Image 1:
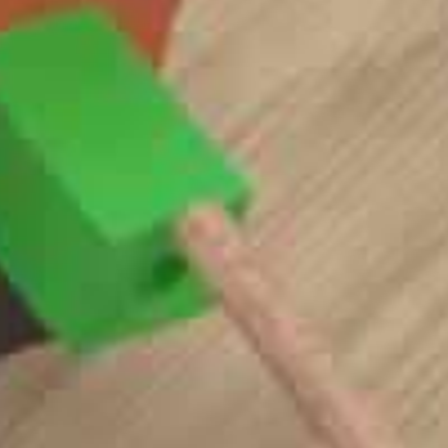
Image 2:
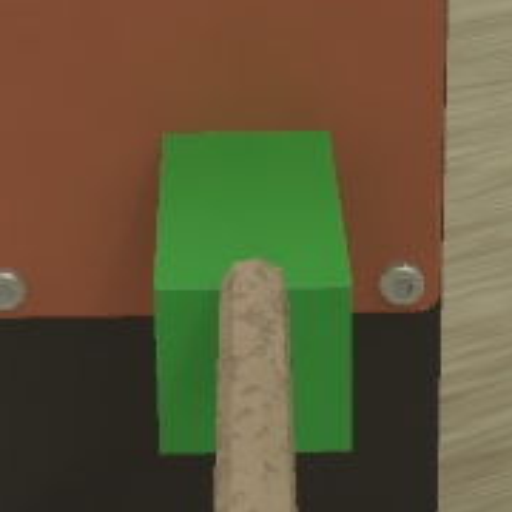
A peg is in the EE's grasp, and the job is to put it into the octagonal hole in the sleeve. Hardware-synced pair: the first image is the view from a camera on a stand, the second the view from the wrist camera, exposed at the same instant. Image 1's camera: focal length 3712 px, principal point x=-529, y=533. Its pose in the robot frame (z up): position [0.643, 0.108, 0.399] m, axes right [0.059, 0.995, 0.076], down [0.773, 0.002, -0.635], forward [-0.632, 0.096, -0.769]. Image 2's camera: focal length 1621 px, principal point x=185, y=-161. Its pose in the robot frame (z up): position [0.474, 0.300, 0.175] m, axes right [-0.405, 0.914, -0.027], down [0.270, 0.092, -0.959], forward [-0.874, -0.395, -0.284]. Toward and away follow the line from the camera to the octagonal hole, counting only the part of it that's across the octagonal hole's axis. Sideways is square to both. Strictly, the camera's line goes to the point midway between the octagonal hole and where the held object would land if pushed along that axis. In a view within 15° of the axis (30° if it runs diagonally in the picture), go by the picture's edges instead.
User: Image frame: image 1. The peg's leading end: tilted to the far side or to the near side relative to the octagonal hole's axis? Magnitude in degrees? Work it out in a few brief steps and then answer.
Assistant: If it were straight, the peg would be seen about 60° from end-on
It's seen about 60° from end-on
Its rear end leans 60 - 60 = 0°
Final answer: 0°
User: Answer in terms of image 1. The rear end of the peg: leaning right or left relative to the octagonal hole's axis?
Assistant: left
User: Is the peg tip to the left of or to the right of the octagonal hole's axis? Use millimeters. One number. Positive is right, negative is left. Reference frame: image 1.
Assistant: 7.5
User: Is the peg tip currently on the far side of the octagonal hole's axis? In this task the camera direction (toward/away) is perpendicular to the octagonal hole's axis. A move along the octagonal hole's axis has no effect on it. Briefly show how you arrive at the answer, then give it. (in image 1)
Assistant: Image 1: leading end at x=194, y=219, octagonal hole at x=163, y=277
Image 2: leading end at x=253, y=284, octagonal hole at x=254, y=371
Let g be the gap along the axis, d the offset away from image 1's camera, and s the offset to the right in image 1
s ≈ 7.5 mm
In image 1 it looks -3.4 mm out along the axis: 0.87 g + 0.5 d = -3.4
In image 2 it looks 0.4 mm across the axis (right is positive): 0.58 d + 0.81 s = 0.4
Solving: g = 1.7 mm, d = -9.8 mm
Final answer: no
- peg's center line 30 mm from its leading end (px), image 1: x=325, y=392
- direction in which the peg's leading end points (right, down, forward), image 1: [-0.42, -0.74, 0.53]
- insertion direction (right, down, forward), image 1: [-0.44, -0.71, 0.54]
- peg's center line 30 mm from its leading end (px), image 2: x=255, y=470
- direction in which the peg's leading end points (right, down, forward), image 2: [0.04, -0.31, 0.95]
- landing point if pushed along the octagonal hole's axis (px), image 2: x=253, y=275
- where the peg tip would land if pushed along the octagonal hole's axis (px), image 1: x=185, y=209
